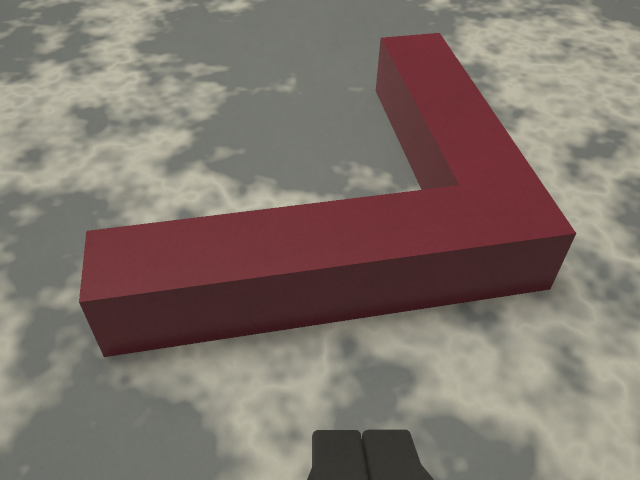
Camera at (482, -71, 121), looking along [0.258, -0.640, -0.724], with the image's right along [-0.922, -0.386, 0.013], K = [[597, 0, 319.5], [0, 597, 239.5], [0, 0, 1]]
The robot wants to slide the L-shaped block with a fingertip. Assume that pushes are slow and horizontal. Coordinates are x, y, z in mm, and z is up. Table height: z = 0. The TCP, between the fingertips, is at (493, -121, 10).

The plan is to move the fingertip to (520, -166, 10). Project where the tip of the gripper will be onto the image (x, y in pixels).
(321, 247)

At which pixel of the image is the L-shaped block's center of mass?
(383, 198)

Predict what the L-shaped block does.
It slides, and turns clockwise by about 10° (seen from above).
